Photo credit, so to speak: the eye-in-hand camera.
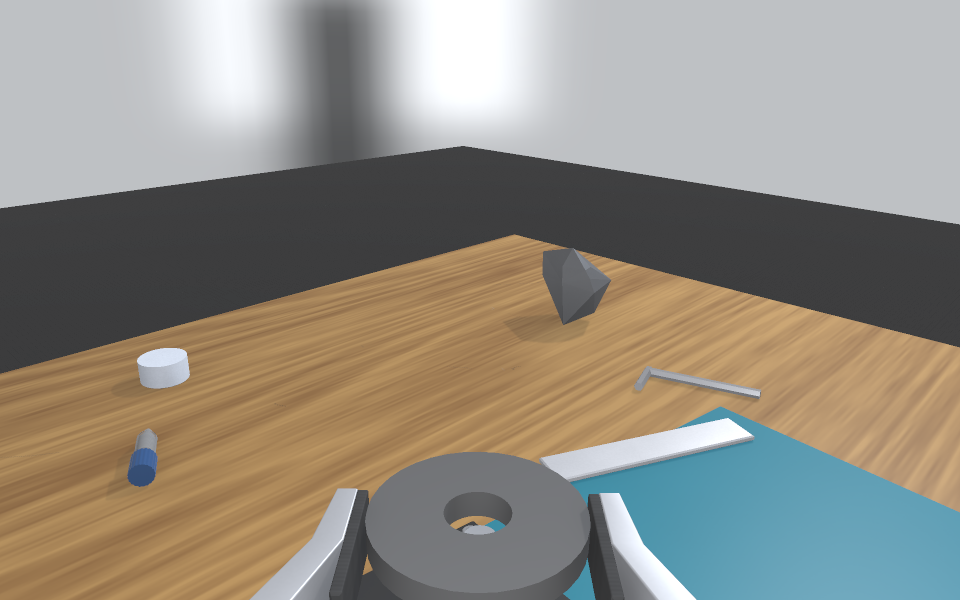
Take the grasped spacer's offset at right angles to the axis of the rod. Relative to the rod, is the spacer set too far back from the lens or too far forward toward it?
Too far forward toward the lens, 1 mm.

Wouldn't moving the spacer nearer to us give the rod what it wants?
No
